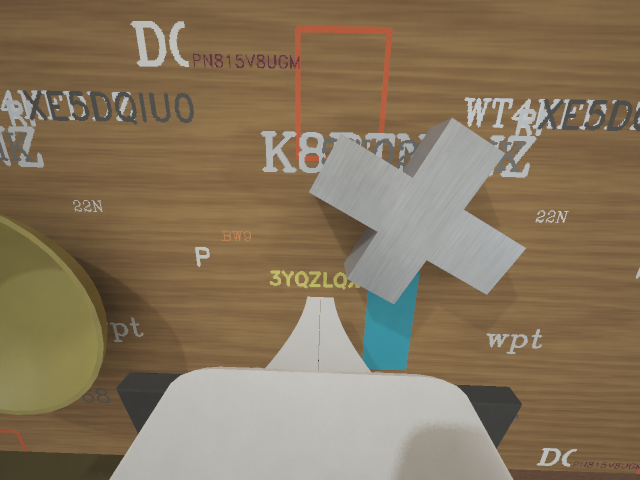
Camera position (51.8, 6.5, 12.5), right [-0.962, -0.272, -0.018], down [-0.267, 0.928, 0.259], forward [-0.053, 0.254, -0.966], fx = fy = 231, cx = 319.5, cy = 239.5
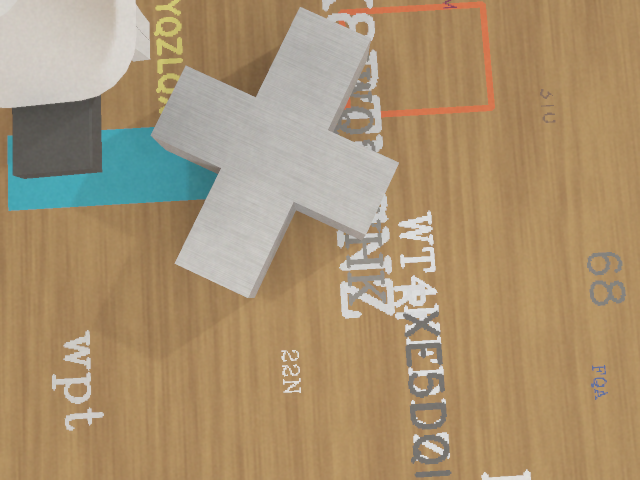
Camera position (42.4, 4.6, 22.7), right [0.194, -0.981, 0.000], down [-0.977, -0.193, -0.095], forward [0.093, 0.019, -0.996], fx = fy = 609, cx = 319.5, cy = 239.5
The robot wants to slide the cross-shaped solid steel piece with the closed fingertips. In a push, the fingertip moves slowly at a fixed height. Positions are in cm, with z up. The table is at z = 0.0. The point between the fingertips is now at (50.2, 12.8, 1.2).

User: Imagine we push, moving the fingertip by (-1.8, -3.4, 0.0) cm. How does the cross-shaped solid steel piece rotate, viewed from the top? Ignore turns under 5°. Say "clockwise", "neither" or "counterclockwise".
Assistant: neither

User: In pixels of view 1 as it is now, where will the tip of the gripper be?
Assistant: (372, 253)

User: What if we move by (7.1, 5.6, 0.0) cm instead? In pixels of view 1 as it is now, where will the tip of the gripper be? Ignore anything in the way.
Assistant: (178, 353)
